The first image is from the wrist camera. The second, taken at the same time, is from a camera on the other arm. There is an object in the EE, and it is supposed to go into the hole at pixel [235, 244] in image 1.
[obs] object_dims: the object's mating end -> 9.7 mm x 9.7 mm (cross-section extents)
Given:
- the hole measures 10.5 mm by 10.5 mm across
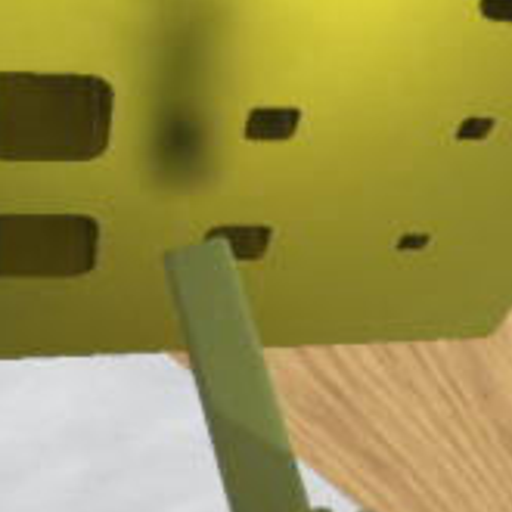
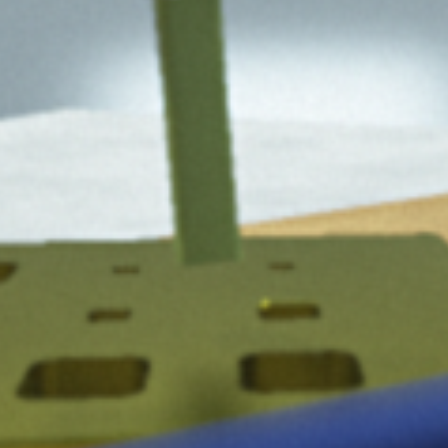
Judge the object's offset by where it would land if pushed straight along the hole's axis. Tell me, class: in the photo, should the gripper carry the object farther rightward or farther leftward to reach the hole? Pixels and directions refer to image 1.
It should carry it farther rightward.

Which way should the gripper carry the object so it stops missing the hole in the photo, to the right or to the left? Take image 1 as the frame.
It should carry it to the right.

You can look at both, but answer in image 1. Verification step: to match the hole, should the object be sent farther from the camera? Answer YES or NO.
YES

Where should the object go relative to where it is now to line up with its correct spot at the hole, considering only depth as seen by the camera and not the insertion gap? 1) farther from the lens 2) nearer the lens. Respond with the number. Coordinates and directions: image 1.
1

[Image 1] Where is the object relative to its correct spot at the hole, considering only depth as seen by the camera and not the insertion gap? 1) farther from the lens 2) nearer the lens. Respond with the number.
2

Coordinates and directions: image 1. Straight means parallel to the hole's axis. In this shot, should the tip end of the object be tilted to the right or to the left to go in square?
It should be tilted to the right.

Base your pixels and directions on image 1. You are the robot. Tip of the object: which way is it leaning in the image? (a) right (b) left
b

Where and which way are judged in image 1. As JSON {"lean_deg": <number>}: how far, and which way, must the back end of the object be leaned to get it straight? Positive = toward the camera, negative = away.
{"lean_deg": -2}

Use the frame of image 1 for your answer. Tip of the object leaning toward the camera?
No

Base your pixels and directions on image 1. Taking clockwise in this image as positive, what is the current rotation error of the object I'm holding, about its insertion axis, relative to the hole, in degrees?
-14°
